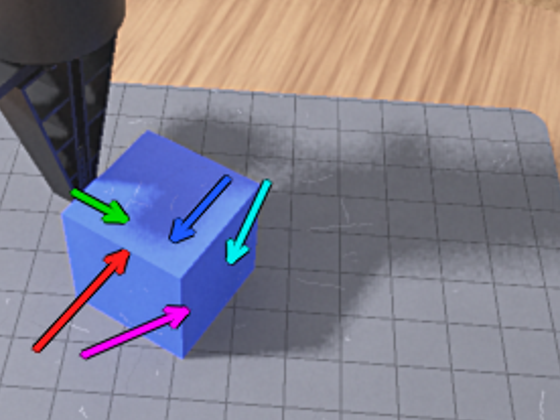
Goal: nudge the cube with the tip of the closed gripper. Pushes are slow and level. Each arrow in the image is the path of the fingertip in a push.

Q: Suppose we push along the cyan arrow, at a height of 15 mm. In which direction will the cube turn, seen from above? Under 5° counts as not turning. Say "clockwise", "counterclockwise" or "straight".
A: clockwise
